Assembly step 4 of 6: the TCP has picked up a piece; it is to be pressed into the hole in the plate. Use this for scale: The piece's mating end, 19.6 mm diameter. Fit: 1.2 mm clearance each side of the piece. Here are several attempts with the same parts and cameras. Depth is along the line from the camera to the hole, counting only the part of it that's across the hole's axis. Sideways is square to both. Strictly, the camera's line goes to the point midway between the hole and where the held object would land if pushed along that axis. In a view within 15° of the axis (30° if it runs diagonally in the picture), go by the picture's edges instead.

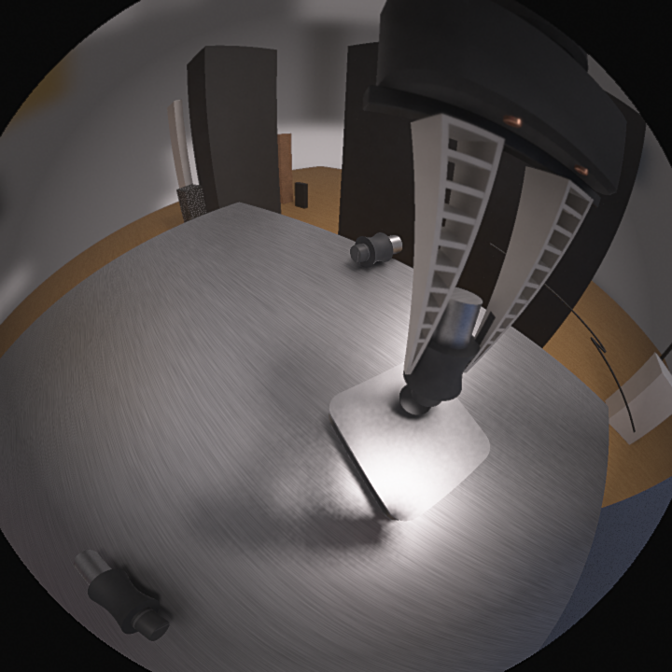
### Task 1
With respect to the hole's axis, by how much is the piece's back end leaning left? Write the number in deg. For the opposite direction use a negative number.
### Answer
11.9
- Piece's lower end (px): (426, 395)
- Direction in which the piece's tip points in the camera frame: [-0.04, 0.87, 0.50]

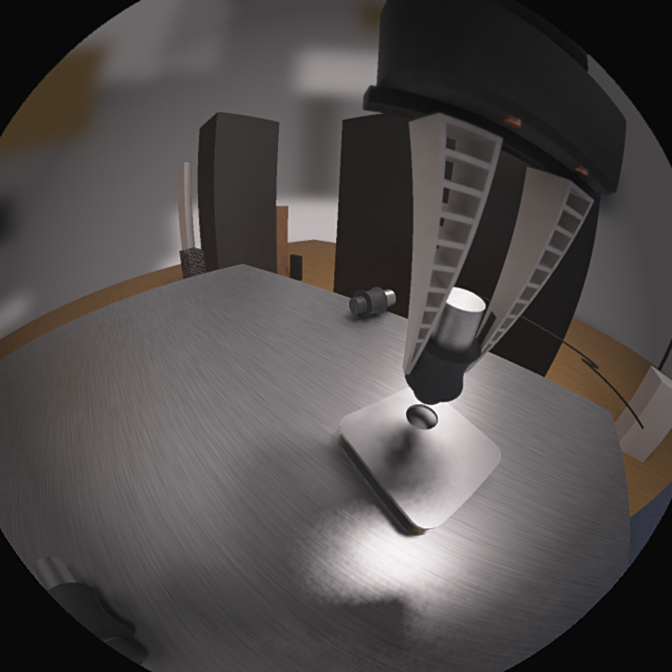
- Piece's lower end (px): (428, 392)
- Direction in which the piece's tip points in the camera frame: [0.00, 0.81, 0.58]

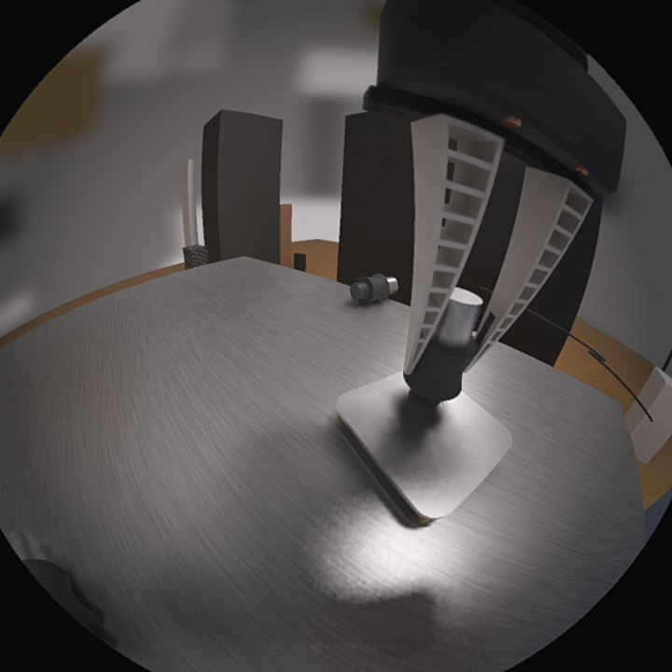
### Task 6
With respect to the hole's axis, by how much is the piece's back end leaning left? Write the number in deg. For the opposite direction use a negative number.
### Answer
0.0
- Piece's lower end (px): (426, 395)
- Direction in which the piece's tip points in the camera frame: [-0.04, 0.87, 0.50]

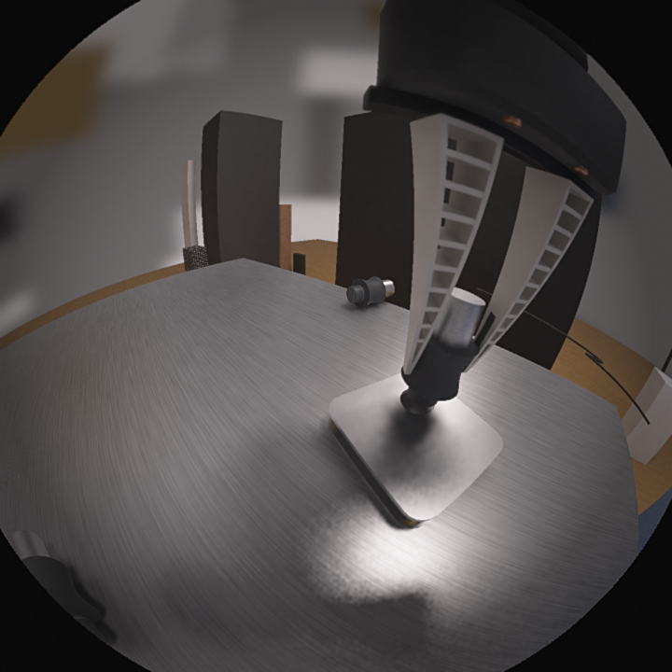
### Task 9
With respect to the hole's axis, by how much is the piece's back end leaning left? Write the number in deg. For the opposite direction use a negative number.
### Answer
-3.9
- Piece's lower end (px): (422, 395)
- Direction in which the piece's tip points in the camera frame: [-0.13, 0.87, 0.48]

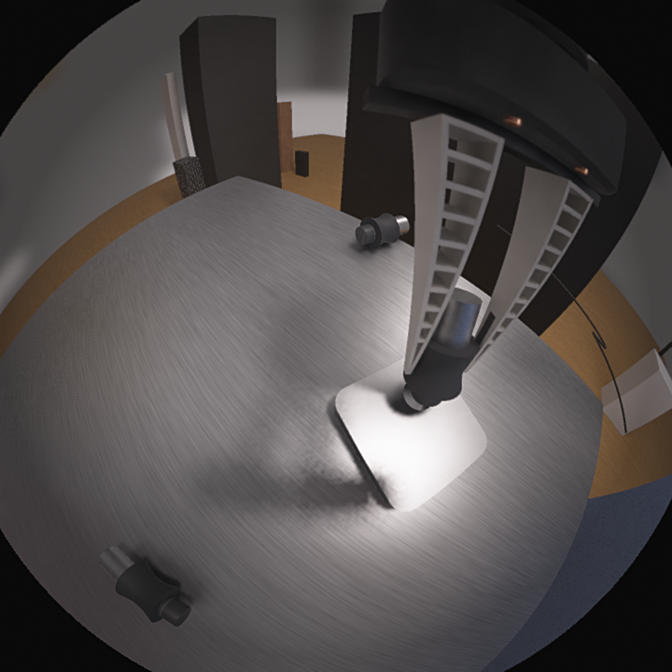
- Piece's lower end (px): (426, 395)
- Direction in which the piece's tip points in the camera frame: [-0.04, 0.87, 0.50]
